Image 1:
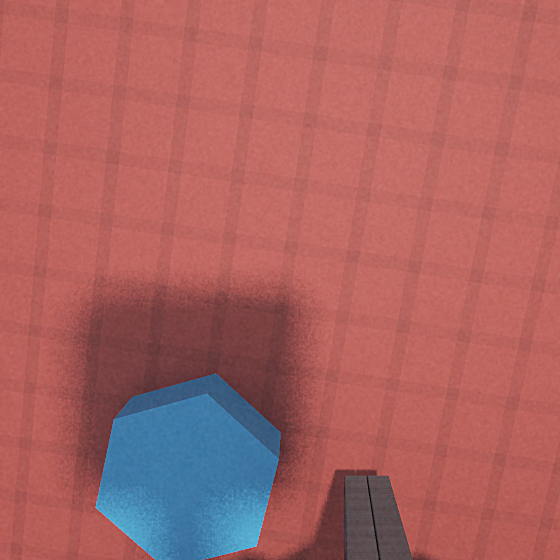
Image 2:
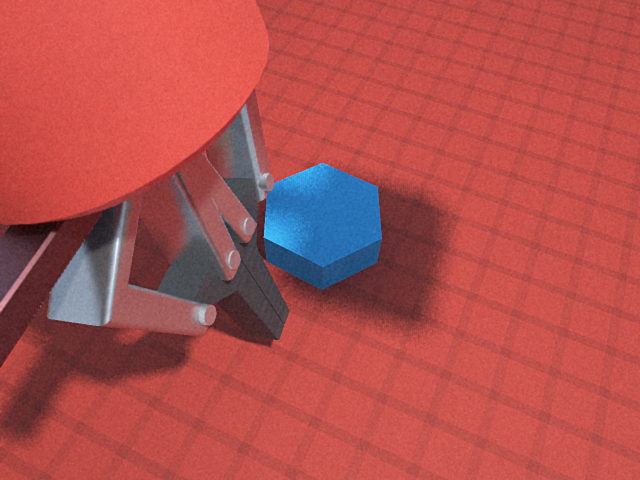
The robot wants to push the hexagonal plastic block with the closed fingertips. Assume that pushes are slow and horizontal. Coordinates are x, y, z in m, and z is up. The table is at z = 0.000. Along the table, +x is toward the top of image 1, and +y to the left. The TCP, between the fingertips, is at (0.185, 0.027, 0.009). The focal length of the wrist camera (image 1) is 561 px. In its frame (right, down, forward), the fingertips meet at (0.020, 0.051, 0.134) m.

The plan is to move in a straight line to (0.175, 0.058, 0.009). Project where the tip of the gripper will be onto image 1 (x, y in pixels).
(239, 528)

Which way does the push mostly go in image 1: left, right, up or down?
left

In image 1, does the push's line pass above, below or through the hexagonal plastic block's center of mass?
Below it

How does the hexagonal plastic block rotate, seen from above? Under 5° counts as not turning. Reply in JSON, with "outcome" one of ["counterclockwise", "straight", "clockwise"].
{"outcome": "clockwise"}
